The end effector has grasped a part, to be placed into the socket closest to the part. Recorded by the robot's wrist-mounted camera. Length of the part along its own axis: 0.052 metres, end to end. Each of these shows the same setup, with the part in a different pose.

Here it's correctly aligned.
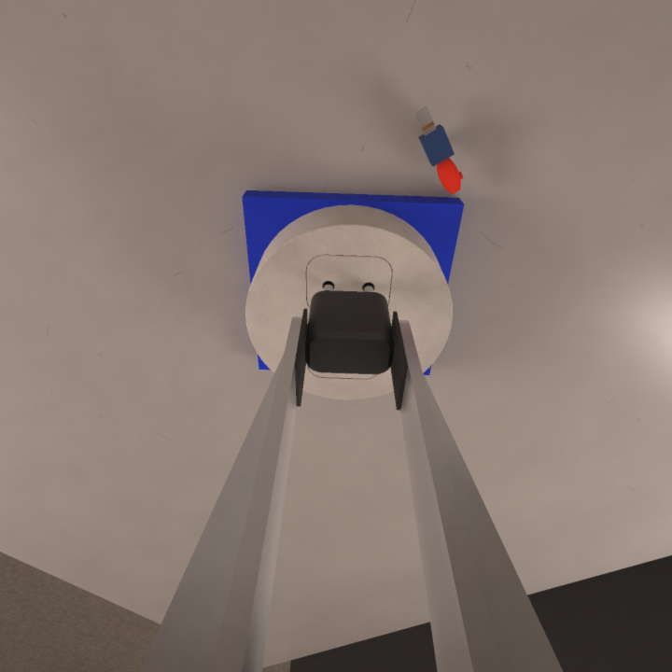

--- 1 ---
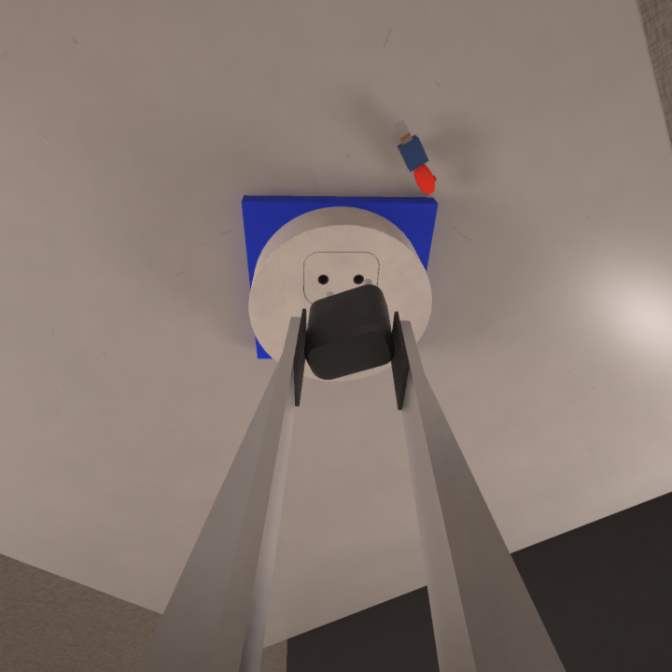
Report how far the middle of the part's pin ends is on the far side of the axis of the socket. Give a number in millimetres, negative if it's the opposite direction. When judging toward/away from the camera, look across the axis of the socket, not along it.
-9.0

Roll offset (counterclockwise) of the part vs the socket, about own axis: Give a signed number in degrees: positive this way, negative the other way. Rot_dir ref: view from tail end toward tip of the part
22
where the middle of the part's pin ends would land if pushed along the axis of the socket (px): [344, 263]
